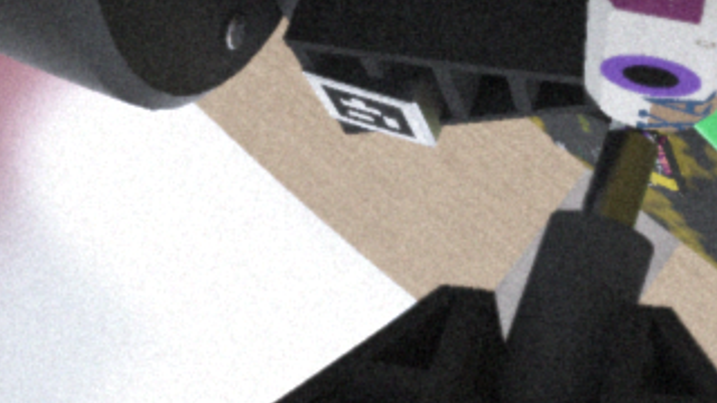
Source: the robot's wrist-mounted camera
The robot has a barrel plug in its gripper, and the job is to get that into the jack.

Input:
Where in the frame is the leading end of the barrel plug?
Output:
(634, 136)
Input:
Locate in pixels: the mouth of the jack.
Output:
(650, 76)
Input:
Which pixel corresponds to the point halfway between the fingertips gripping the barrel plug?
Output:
(562, 353)
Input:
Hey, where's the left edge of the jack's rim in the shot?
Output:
(621, 71)
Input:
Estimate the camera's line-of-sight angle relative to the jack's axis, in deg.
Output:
68°
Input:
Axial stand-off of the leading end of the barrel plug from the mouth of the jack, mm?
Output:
8.1 mm
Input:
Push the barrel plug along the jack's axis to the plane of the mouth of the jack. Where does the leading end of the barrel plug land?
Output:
(647, 62)
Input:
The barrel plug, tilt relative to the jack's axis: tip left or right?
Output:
Right
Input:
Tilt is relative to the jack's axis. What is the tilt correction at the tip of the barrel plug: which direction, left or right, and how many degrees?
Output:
Left, 8°
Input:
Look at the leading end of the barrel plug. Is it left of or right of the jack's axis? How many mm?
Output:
Left, 0.5 mm
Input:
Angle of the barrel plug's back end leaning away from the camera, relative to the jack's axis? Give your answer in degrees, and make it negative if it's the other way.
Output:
-6
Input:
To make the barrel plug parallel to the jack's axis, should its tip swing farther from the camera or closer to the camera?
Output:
Closer
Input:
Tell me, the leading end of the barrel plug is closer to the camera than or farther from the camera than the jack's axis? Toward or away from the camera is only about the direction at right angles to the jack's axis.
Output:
Closer
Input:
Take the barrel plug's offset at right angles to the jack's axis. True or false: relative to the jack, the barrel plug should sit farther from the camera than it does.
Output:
True
